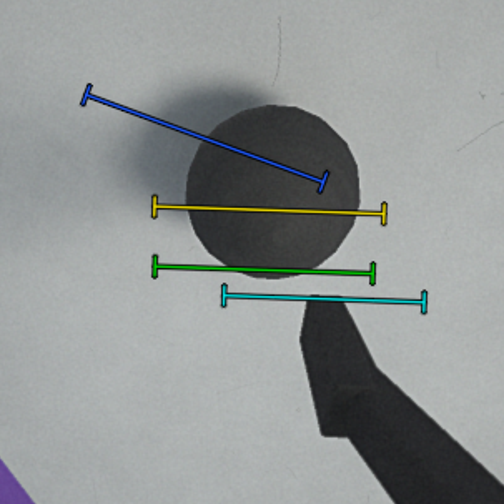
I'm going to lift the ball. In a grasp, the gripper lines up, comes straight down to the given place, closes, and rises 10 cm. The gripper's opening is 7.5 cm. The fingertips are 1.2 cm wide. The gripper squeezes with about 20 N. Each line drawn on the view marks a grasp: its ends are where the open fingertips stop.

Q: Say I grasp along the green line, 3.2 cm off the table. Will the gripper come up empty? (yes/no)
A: yes
